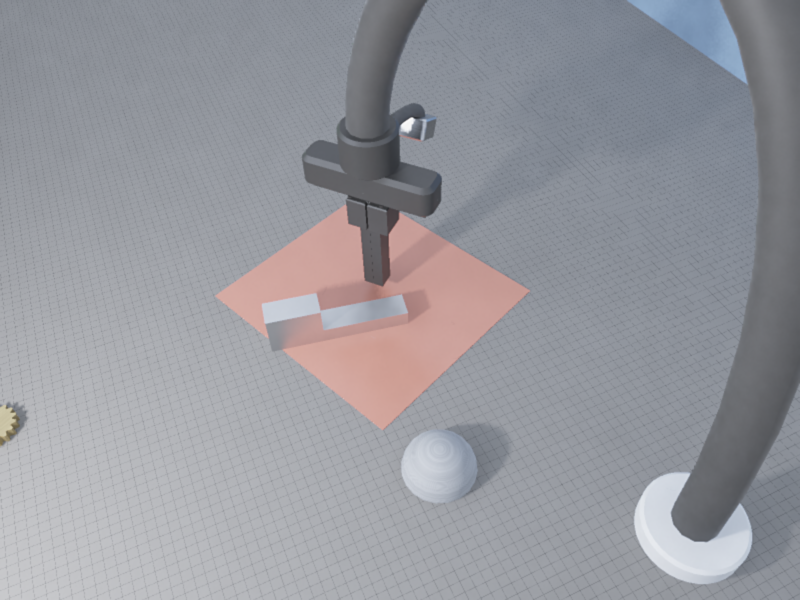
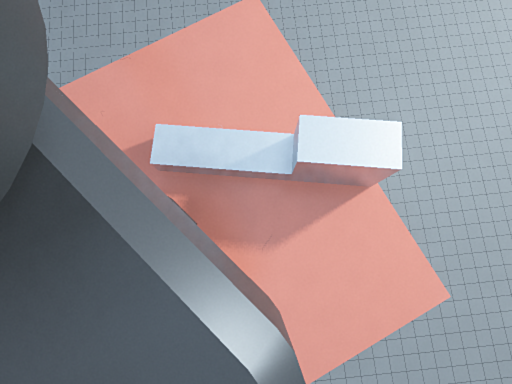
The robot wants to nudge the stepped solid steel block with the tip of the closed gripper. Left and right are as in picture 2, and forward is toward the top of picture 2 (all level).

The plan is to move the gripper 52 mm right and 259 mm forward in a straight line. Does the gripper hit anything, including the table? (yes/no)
yes
